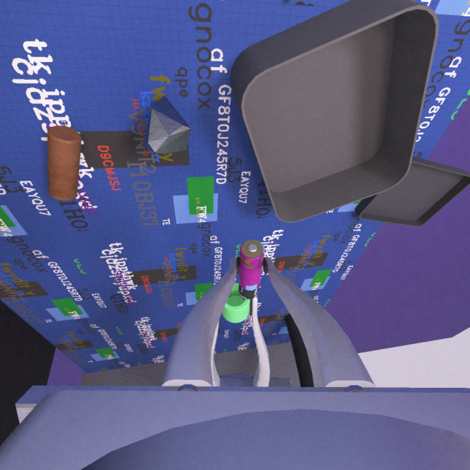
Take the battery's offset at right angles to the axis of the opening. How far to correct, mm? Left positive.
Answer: 9.9 mm

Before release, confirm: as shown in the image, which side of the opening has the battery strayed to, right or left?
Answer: Right

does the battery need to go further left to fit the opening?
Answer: yes
